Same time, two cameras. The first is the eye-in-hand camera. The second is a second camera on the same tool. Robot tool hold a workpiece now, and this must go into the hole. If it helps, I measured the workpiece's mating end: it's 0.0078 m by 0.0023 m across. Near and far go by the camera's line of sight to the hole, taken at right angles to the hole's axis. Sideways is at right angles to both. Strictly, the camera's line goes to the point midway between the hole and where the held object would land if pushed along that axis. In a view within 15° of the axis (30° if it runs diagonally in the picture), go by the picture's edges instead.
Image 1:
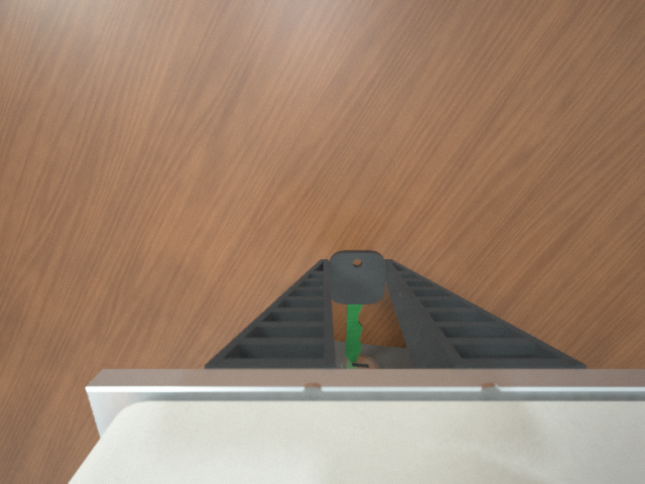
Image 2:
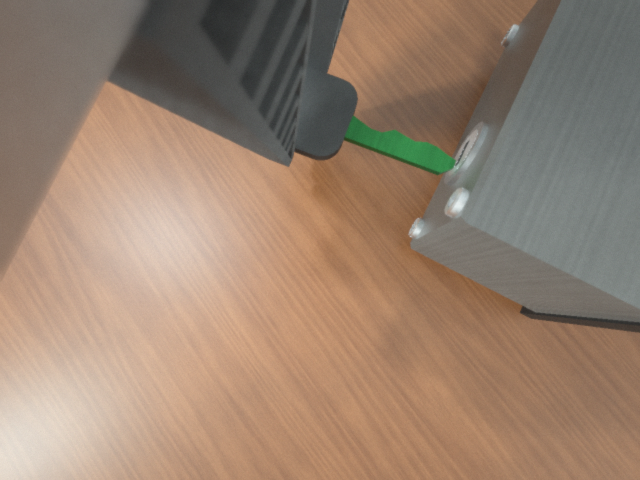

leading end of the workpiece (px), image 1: [353, 360]
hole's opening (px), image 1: [360, 365]
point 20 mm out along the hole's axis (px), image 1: [367, 329]
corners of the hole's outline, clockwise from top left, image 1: [351, 362], [368, 364], [369, 368], [352, 366]
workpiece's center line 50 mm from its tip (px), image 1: [357, 265]
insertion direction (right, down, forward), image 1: [-0.12, 0.95, 0.30]
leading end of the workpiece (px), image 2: [453, 165]
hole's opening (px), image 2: [462, 153]
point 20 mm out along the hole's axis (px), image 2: [398, 122]
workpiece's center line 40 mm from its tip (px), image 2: [322, 117]
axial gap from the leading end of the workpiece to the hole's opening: 0.3 mm
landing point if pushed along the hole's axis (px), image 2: [454, 166]
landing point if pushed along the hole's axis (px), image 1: [353, 361]
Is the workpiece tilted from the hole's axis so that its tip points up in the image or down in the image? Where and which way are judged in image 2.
up
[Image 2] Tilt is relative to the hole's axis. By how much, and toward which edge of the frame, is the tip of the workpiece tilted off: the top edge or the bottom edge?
5° toward the top edge
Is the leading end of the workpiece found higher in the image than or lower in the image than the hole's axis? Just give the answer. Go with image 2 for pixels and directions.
lower
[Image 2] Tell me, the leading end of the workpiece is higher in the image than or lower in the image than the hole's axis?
lower
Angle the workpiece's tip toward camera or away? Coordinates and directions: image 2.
toward
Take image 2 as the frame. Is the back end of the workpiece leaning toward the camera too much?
Yes
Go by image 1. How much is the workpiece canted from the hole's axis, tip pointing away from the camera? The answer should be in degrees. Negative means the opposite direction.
3
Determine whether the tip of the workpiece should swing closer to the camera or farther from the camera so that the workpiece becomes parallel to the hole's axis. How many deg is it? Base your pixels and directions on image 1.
closer, 3°
